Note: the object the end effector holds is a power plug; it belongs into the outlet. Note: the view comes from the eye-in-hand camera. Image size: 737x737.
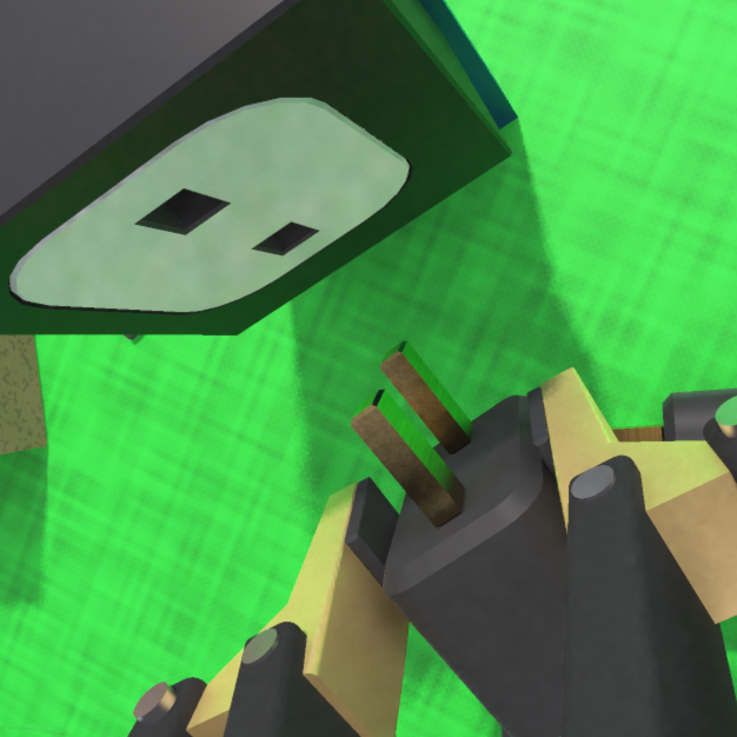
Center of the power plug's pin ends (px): [380, 375]
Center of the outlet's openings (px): [241, 227]
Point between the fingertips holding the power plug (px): [475, 475]
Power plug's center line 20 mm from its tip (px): [470, 486]
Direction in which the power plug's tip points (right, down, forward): [-0.60, -0.77, -0.22]
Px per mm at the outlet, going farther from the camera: 3.4
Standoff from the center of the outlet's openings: 19.3 mm
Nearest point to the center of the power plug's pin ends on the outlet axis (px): [326, 378]
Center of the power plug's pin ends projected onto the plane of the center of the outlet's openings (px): [310, 251]

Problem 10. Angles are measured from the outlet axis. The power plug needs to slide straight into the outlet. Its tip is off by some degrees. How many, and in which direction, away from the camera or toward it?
16 degrees, toward the camera.

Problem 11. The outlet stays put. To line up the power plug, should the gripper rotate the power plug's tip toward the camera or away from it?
Rotate the tip 16° away from the camera.

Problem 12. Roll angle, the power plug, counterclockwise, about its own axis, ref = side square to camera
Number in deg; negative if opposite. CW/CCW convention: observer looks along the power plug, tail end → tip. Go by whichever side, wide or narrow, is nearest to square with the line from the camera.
19

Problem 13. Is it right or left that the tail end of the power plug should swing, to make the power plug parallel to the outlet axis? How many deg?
10° left

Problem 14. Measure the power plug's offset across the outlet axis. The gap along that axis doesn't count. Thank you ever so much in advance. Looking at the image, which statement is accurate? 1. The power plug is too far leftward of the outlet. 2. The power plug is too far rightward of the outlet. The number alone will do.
2

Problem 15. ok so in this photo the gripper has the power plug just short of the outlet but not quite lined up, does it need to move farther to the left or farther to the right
farther to the left

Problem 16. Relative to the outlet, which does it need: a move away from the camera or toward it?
toward

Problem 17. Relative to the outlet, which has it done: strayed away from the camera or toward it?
away
